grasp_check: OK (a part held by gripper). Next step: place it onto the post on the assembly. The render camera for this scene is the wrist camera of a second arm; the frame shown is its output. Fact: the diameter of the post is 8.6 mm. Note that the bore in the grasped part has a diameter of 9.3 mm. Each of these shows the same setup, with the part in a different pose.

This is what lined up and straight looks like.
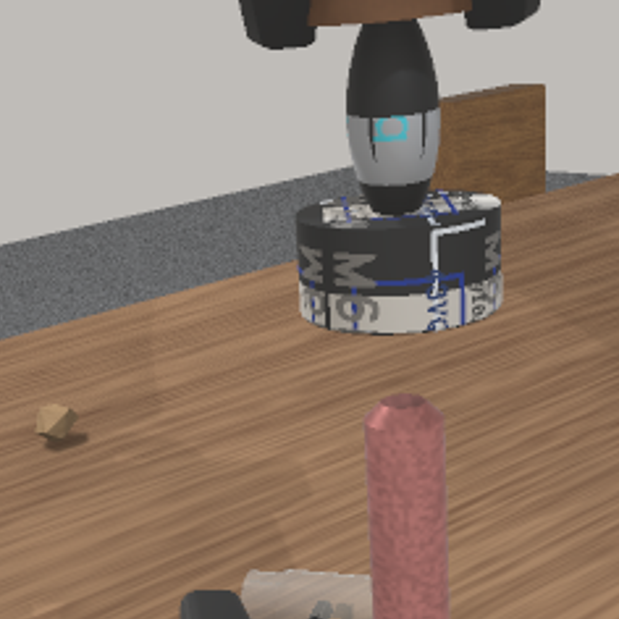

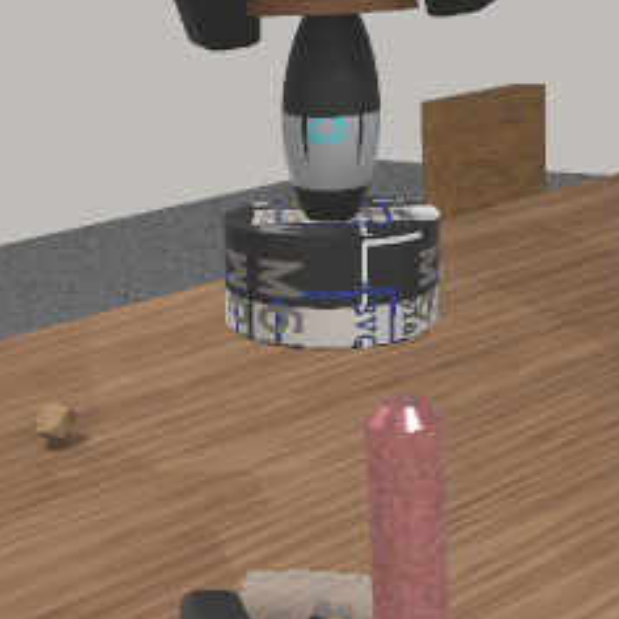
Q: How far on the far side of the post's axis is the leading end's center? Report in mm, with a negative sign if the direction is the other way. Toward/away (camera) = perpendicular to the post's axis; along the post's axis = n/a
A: -8.6
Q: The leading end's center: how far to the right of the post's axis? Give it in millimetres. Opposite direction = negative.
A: -7.0
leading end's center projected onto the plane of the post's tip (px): (336, 431)

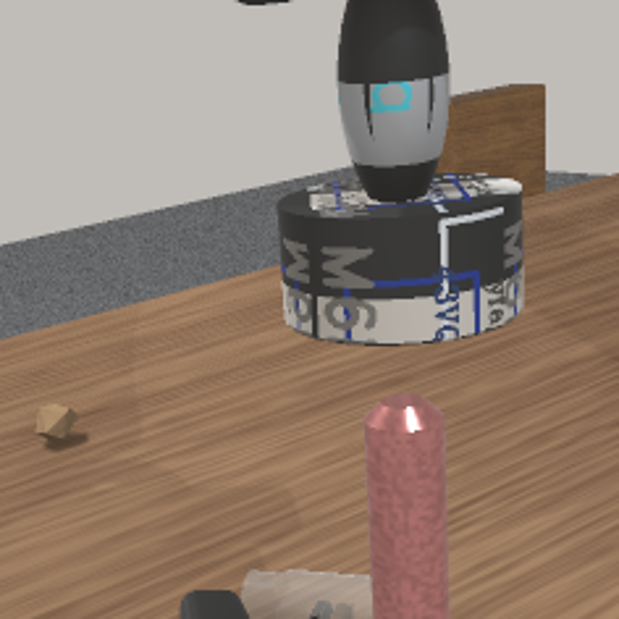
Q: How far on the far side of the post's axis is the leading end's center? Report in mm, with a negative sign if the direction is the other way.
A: -20.0
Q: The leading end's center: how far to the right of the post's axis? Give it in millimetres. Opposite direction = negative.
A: 0.1
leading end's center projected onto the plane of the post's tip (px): (407, 472)

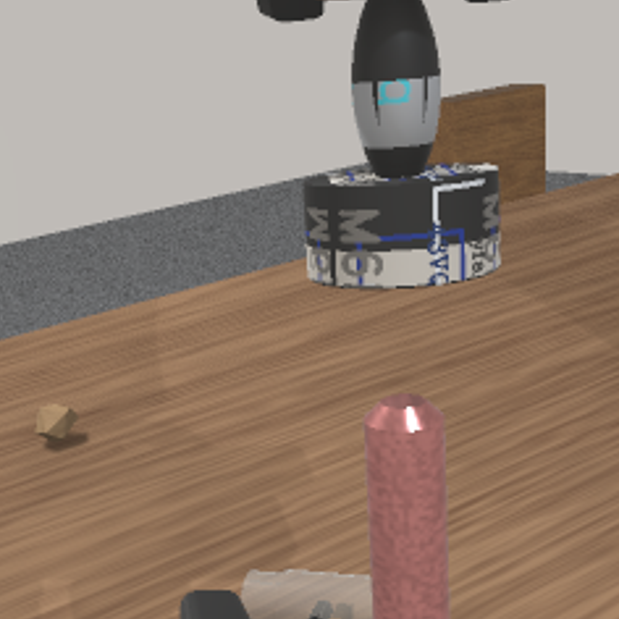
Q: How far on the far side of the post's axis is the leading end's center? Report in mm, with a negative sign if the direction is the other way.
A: 7.0
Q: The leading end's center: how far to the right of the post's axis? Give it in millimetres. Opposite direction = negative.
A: 0.4
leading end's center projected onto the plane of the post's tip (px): (406, 380)

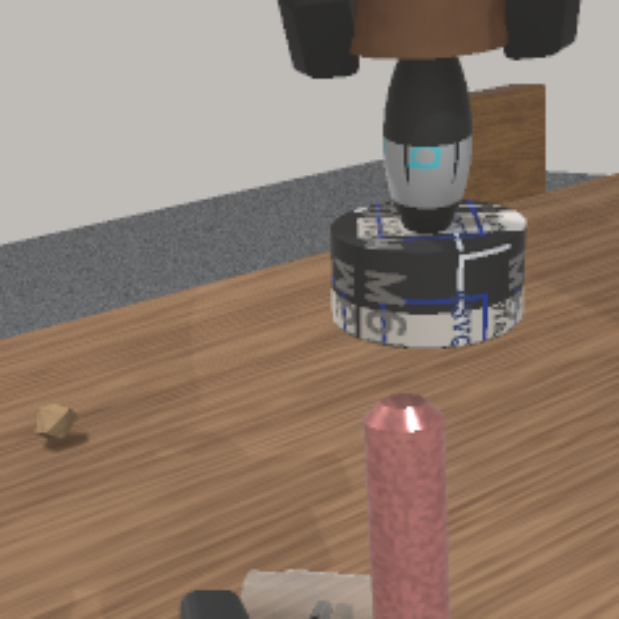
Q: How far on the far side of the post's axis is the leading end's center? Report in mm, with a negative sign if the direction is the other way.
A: 8.3
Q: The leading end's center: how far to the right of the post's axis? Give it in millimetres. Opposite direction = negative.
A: 2.7
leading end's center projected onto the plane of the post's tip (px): (427, 376)

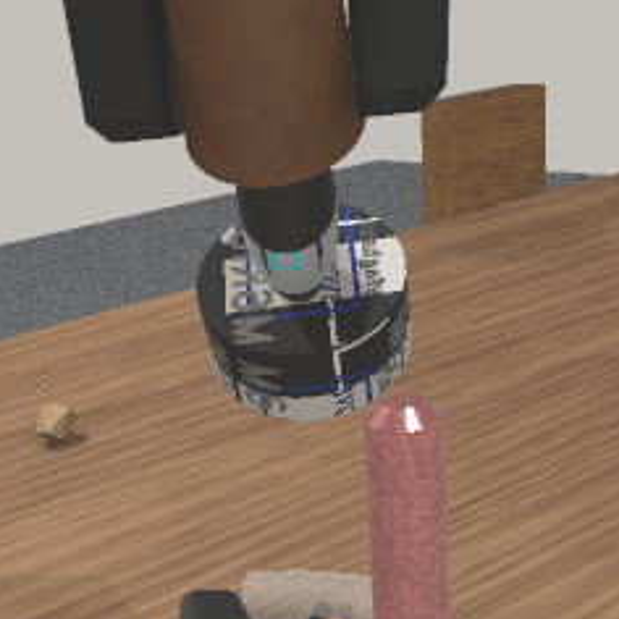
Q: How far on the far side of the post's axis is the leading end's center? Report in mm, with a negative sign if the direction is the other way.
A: -2.9
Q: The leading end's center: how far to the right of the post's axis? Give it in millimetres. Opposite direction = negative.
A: -9.4
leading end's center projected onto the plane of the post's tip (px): (315, 414)

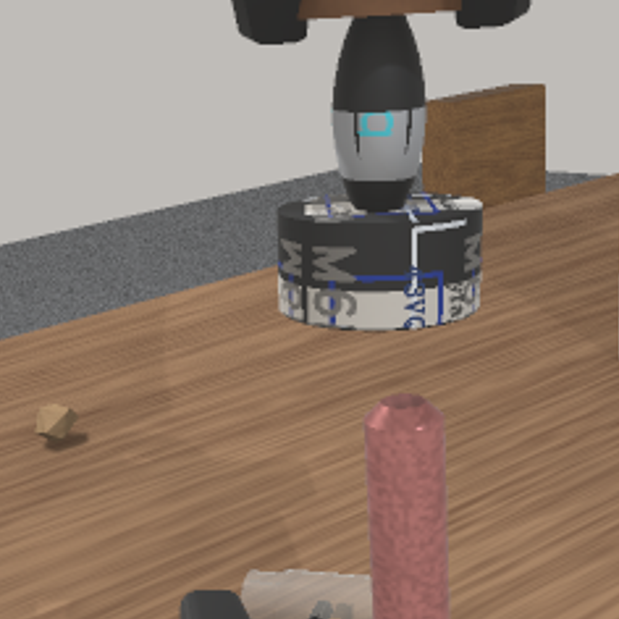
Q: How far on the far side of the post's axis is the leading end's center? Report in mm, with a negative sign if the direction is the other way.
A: -0.8
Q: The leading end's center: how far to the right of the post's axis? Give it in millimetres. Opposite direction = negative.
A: -2.2
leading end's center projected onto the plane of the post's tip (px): (382, 404)

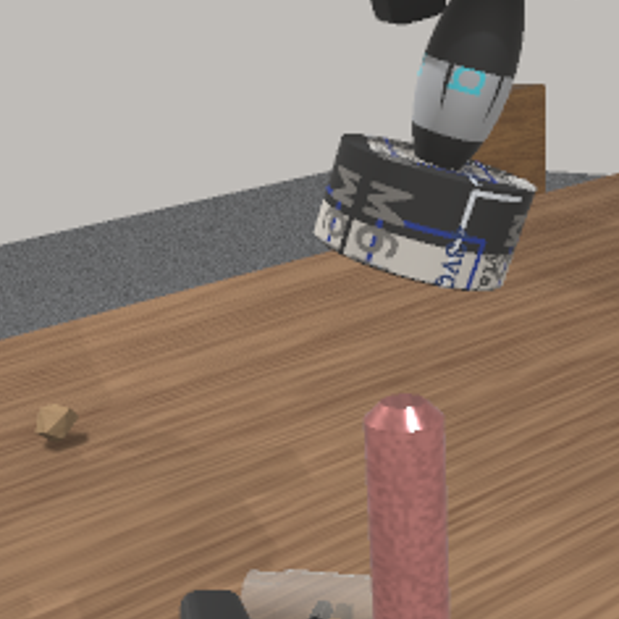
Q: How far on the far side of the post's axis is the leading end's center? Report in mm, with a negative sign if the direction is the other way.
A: 4.0
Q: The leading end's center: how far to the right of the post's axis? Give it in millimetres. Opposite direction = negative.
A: 0.9
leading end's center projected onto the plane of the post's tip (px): (411, 388)
